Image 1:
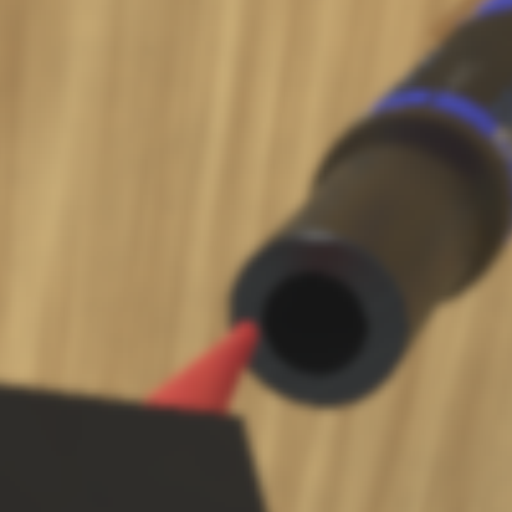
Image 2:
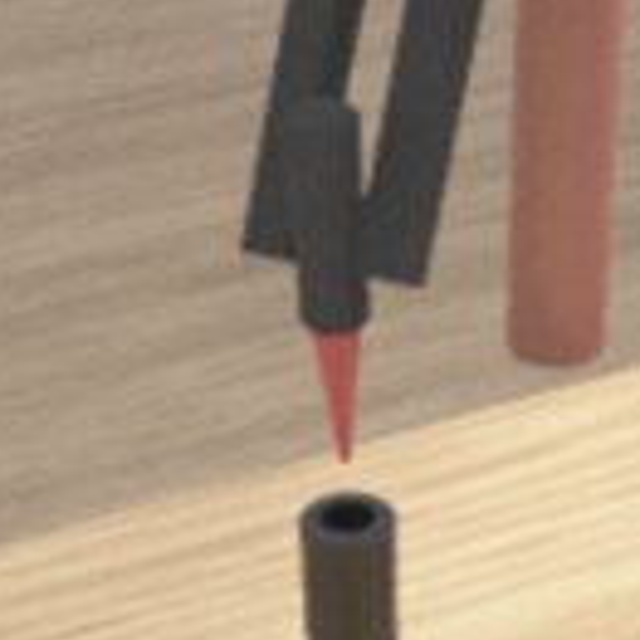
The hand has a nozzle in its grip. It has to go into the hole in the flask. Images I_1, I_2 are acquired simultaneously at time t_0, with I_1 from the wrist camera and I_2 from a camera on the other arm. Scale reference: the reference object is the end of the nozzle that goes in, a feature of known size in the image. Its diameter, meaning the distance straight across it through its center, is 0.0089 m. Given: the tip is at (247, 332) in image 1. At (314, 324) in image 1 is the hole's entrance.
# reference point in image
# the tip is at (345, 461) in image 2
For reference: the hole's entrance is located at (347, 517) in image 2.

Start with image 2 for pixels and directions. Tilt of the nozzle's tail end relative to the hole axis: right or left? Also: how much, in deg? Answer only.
1° left
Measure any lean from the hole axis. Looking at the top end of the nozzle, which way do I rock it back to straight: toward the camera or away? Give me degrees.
Away from the camera, 3°
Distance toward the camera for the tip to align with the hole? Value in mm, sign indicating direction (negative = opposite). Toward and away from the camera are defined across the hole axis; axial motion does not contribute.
3.9
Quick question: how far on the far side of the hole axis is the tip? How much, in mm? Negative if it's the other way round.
3.9
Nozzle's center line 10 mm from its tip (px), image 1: (210, 383)
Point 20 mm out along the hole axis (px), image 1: (240, 413)
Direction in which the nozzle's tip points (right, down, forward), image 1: [0.39, -0.51, 0.77]
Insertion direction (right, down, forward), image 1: [0.42, -0.46, 0.78]
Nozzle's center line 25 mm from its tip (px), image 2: (336, 331)
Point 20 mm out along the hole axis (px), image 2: (343, 413)
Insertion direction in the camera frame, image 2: [0.06, 0.78, 0.62]
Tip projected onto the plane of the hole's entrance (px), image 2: (346, 504)
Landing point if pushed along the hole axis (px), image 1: (278, 298)
